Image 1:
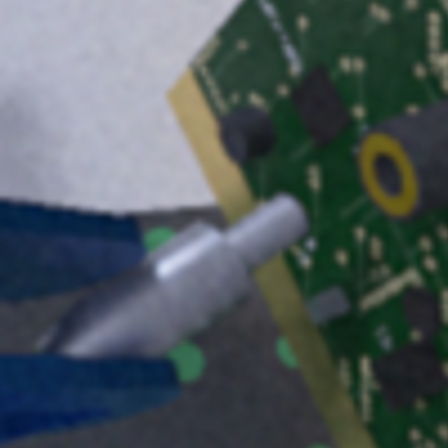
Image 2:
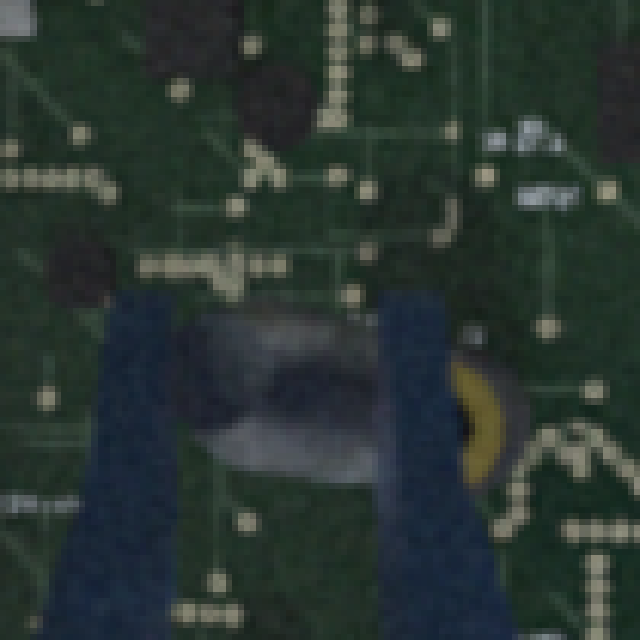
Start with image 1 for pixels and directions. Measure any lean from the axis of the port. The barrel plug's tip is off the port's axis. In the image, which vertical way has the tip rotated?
Up

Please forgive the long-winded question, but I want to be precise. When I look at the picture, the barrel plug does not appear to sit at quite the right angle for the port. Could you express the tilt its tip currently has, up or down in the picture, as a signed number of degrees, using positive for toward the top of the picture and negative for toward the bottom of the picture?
+11°

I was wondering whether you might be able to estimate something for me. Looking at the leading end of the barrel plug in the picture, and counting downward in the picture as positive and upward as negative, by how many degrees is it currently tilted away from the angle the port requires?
-11°

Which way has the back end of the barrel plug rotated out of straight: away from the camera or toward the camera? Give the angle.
Away from the camera, 5°

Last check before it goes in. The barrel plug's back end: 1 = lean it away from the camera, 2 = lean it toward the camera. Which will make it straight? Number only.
2

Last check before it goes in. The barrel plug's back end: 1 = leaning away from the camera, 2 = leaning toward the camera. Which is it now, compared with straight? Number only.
1

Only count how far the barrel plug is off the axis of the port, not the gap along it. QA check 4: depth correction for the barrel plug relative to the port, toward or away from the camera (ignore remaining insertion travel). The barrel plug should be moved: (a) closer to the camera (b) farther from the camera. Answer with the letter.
a

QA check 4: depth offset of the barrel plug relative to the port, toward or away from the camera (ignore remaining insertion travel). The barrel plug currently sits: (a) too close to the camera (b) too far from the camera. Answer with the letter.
b
